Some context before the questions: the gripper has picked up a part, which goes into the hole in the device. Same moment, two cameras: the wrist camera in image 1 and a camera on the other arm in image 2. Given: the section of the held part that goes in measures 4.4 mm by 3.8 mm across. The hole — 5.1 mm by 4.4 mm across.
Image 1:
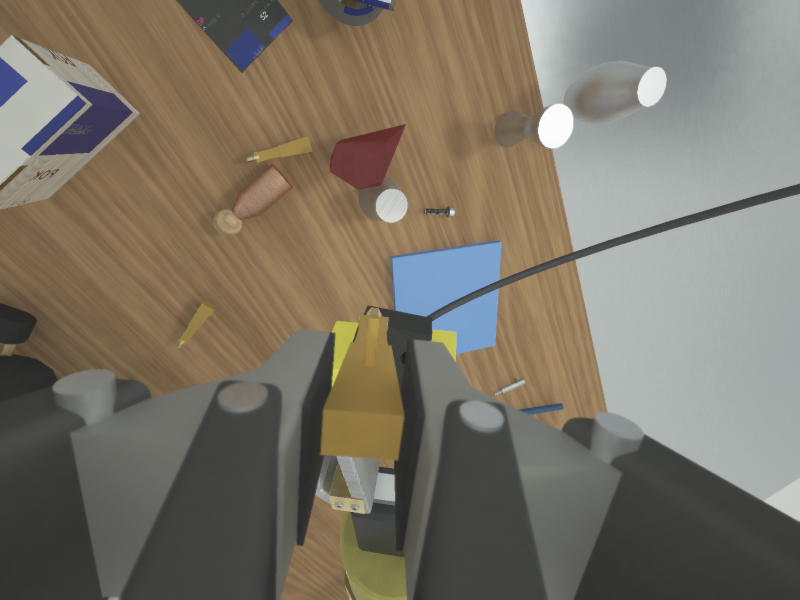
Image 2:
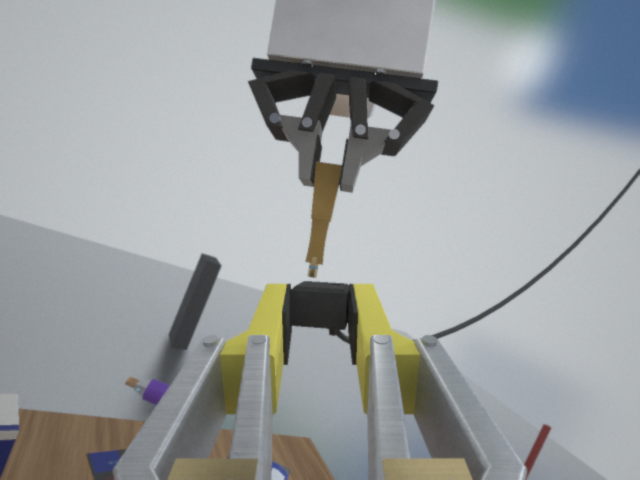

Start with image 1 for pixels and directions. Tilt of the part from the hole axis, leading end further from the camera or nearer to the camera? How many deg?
3° further
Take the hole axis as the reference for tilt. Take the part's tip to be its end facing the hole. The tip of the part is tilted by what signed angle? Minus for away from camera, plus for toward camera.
-3°
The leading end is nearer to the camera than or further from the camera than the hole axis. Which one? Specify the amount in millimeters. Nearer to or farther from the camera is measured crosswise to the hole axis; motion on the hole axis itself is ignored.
13 mm nearer
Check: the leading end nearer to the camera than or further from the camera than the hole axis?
Nearer
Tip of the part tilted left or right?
Left
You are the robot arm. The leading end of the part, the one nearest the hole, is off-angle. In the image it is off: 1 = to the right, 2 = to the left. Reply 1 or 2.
2
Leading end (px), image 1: (374, 313)
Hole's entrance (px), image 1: (406, 358)
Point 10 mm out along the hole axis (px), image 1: (404, 376)
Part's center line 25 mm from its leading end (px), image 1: (370, 351)
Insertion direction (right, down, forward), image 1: [0.08, -0.33, 0.94]
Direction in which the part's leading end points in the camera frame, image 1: [-0.03, -0.30, 0.95]
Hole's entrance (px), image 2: (335, 284)
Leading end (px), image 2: (311, 277)
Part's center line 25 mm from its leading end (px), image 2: (320, 225)
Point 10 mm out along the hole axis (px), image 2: (336, 261)
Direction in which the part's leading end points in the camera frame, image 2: [-0.16, 0.99, -0.02]
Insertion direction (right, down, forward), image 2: [-0.05, 1.00, 0.01]
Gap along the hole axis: 1 mm
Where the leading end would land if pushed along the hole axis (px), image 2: (311, 279)
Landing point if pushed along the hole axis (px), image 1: (374, 312)
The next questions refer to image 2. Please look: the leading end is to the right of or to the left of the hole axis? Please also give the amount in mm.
11 mm left
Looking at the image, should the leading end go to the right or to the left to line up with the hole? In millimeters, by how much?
11 mm right
